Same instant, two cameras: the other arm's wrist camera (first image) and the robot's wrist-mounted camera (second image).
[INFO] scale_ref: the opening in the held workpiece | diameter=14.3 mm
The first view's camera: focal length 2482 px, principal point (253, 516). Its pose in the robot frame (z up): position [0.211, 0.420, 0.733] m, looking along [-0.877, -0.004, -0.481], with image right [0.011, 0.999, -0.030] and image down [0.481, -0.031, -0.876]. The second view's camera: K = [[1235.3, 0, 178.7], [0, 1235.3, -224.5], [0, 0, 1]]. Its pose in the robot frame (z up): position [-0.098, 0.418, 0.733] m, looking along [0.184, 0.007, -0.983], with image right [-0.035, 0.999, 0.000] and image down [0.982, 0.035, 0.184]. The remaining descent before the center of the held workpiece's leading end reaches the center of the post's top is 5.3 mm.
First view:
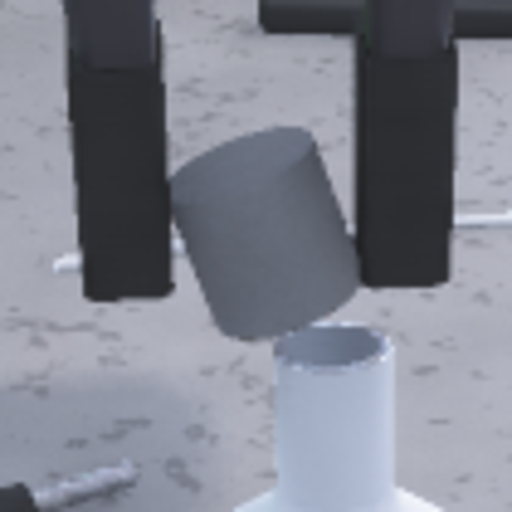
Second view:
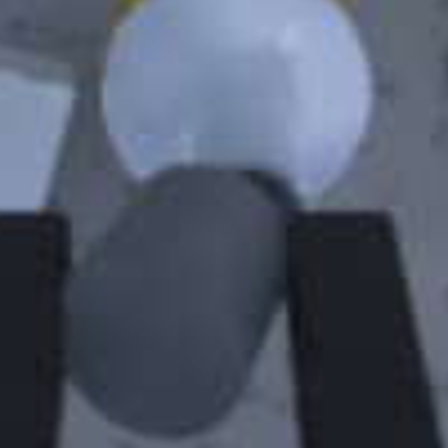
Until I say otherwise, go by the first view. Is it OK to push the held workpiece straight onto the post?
Not yet. Swing the held workpiece's rear end 19° to the right, pivoting on its leading end. Shift the held workpiece 4.3 mm to the right. Then guide it straight on.
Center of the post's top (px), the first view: (332, 345)
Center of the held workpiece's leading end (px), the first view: (291, 301)
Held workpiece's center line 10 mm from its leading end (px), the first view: (258, 219)
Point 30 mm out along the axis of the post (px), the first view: (328, 78)
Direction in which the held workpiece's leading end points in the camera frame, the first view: [0.35, 0.83, 0.44]
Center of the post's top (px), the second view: (249, 218)
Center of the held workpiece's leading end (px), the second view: (207, 245)
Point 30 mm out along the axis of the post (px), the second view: (271, 431)
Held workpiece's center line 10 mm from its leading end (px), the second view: (173, 302)
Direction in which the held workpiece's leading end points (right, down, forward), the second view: [0.32, -0.15, 0.94]
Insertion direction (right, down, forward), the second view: [0.00, -0.18, 0.98]
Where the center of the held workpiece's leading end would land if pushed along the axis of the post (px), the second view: (205, 215)
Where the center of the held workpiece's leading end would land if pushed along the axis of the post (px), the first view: (292, 346)

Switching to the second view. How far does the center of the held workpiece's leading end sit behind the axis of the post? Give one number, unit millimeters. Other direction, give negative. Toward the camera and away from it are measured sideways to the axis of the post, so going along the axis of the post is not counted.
-0.6
